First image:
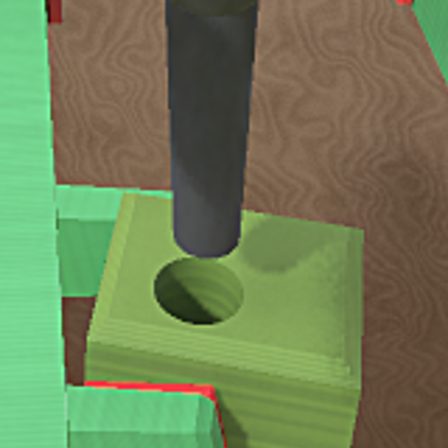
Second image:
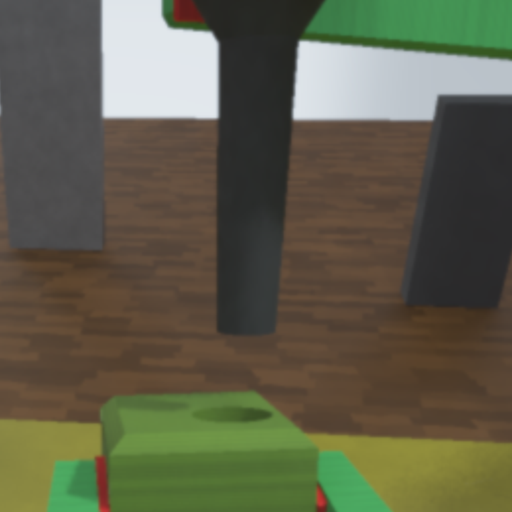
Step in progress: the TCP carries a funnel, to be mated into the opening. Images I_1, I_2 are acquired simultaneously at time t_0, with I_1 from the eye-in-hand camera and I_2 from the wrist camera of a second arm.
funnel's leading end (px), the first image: [206, 234]
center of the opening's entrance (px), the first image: [198, 290]
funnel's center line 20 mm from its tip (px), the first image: [209, 113]
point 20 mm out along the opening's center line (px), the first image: [208, 177]
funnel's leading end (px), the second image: [246, 331]
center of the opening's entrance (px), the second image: [232, 414]
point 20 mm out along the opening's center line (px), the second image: [234, 277]
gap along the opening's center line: 12.2 mm
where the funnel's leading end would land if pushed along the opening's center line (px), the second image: [244, 413]
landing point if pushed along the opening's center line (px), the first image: [200, 301]

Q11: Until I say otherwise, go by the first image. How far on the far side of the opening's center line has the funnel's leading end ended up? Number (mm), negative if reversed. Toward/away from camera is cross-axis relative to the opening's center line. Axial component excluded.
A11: -2.0

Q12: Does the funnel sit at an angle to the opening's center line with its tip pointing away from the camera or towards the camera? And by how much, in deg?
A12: 1° away

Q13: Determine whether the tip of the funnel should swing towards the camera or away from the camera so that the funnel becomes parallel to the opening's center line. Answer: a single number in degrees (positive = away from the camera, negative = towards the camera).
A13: -1
